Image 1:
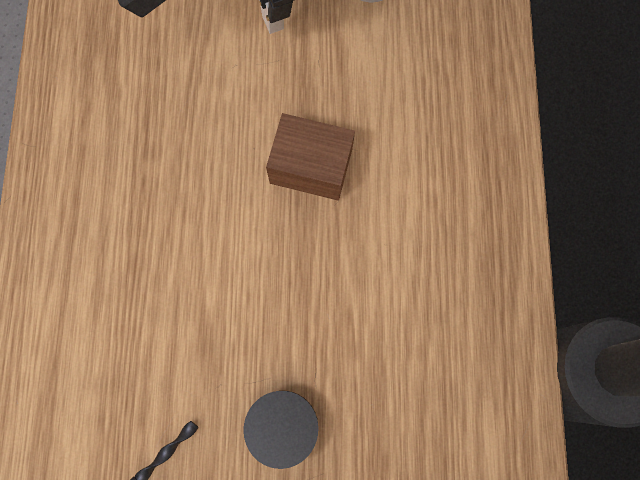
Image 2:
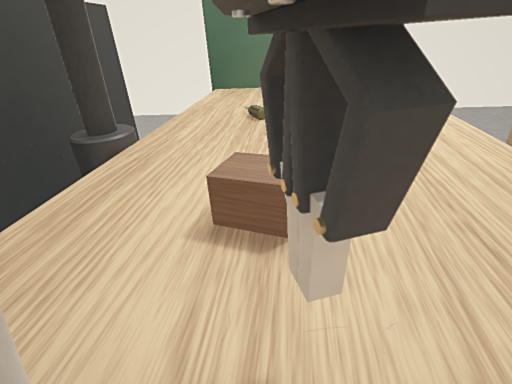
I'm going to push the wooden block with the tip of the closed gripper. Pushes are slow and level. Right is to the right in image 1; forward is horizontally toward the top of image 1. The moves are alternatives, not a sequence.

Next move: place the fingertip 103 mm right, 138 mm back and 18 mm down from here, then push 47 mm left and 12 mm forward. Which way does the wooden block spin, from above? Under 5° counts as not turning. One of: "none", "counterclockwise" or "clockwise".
none

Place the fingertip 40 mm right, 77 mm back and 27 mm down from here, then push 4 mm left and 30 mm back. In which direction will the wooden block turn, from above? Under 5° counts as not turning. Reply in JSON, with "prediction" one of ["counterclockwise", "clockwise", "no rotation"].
{"prediction": "no rotation"}
